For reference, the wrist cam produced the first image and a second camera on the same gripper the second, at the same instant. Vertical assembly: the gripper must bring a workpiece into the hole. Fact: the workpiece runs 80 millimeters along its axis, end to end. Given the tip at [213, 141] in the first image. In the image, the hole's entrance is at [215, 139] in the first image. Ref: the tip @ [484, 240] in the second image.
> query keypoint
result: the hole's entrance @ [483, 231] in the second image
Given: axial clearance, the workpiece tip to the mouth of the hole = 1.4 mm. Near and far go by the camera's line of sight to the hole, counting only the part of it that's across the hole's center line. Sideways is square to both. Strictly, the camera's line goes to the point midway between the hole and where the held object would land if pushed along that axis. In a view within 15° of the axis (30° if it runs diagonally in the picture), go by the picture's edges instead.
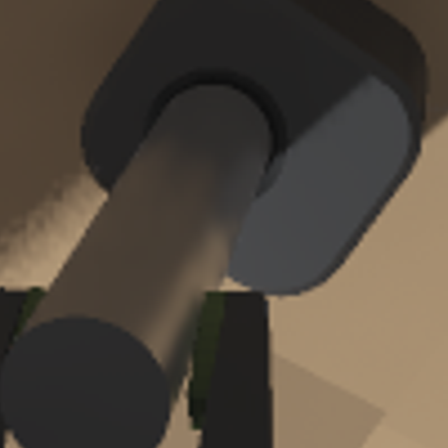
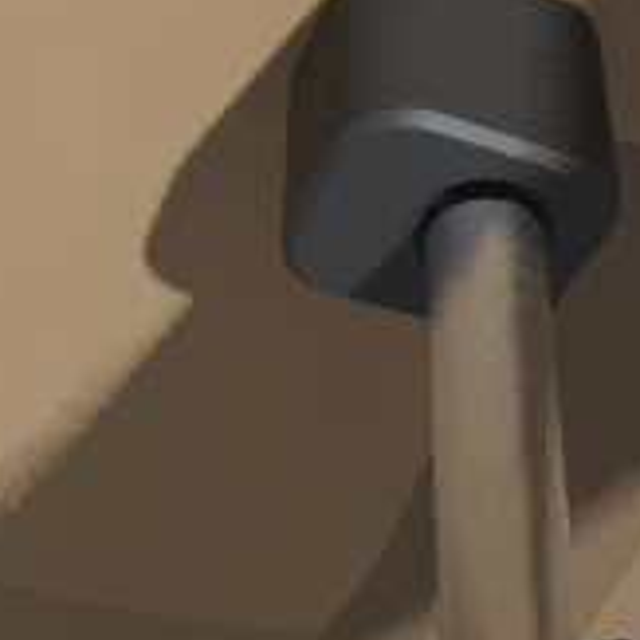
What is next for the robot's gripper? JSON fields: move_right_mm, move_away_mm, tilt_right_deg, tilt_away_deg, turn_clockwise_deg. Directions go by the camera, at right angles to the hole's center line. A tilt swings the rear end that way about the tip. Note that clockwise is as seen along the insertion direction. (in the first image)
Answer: {"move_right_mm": 0.2, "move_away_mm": 0.1, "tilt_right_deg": 0, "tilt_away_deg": 0, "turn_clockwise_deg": 0}

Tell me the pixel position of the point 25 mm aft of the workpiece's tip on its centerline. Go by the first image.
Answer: [182, 200]

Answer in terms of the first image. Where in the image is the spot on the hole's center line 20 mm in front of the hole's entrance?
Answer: [192, 185]

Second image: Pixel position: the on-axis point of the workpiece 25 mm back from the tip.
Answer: [494, 403]

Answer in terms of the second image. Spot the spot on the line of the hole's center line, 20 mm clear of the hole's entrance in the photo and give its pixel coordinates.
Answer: [490, 358]

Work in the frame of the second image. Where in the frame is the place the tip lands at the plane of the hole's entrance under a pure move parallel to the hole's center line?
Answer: [484, 231]

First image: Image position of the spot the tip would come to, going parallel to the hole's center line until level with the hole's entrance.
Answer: [214, 138]
